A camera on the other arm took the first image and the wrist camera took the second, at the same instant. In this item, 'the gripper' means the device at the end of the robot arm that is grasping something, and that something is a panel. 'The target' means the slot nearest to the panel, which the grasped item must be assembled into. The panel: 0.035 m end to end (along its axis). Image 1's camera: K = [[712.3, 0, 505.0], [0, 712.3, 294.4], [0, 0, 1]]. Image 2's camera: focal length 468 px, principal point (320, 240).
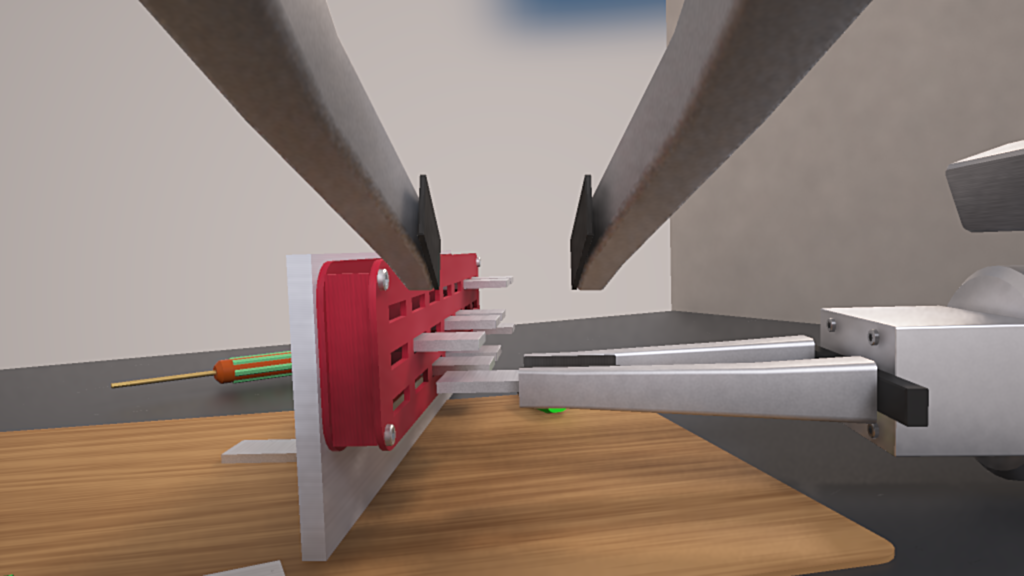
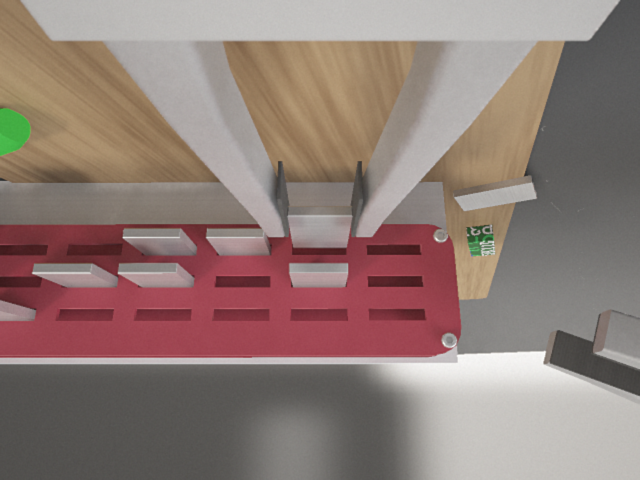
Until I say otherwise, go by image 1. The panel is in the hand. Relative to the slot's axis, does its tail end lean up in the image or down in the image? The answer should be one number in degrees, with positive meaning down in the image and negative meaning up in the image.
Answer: +0.1

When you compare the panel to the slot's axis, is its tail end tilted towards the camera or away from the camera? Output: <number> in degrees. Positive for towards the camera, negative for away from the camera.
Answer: +0.2

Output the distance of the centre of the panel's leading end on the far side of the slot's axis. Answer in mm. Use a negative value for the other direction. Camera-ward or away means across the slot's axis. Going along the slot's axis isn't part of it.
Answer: -0.3
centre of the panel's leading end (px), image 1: (441, 381)
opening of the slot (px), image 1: (421, 380)
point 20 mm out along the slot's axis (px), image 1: (479, 379)
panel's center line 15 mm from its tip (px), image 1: (485, 381)
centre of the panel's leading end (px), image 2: (319, 243)
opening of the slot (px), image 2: (319, 249)
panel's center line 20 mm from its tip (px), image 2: (319, 226)
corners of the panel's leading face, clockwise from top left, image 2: (293, 239), (346, 239), (346, 247), (293, 247)
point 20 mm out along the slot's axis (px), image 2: (318, 233)
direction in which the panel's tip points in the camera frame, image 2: [0.00, 0.31, 0.95]
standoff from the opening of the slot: 6.9 mm
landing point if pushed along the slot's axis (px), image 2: (320, 248)
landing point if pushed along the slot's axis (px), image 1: (421, 382)

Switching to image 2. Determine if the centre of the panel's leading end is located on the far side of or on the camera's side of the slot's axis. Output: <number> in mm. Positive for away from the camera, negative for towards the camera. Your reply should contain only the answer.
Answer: +0.4

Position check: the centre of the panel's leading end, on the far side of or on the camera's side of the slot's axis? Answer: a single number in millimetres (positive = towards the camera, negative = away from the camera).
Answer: -0.4
